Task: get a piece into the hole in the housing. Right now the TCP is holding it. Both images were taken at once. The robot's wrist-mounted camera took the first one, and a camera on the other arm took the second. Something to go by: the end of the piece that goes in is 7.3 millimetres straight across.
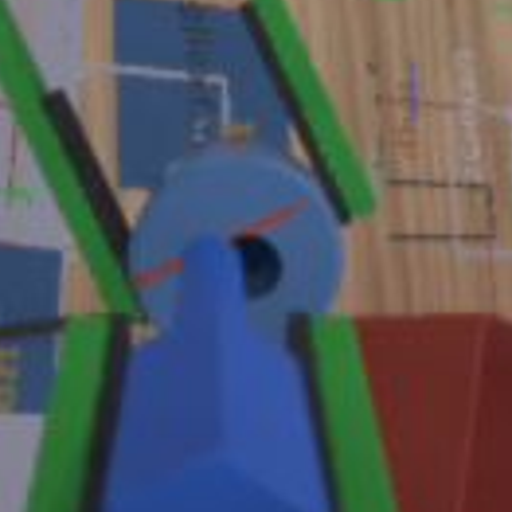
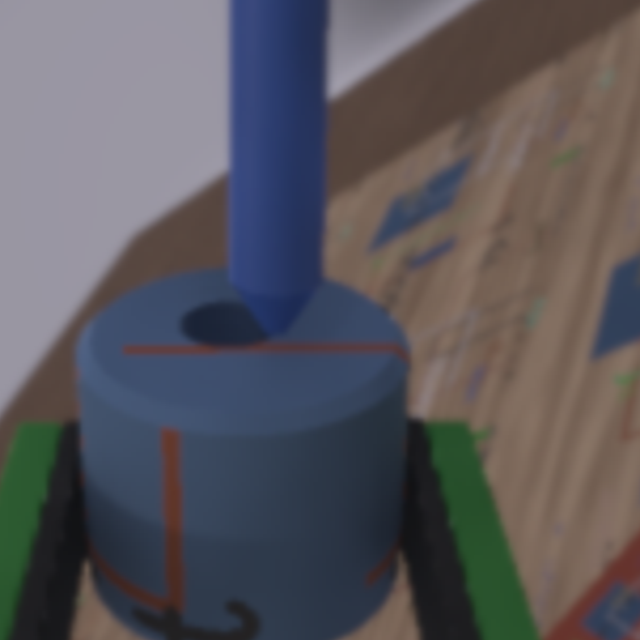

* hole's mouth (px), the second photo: (229, 323)
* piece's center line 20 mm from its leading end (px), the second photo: (278, 78)
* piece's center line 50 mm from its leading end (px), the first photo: (210, 427)
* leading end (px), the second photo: (276, 331)
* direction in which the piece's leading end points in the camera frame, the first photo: [-0.01, -0.11, 0.99]
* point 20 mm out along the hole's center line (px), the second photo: (227, 85)
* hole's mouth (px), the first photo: (249, 267)
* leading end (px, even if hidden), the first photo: (209, 255)
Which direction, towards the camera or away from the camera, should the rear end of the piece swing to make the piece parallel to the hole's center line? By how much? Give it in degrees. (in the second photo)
towards, 5.2°
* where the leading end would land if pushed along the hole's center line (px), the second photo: (276, 344)
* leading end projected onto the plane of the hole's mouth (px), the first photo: (209, 253)
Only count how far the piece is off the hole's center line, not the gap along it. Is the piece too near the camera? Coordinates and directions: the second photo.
Yes
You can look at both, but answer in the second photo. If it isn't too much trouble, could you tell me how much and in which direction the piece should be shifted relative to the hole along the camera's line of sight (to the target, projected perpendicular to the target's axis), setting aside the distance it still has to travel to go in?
4 mm away from the camera
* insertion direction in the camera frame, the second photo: [0.00, 0.93, 0.37]
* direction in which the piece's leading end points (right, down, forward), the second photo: [-0.01, 0.96, 0.28]
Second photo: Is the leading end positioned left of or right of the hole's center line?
right
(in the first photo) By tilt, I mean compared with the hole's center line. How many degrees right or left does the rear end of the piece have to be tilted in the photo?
1.8° left.
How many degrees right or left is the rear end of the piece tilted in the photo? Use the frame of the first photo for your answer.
1.8° right.
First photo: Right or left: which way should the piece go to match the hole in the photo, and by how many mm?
Right, 5 mm
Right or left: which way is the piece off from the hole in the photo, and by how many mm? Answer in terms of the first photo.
Left, 5 mm
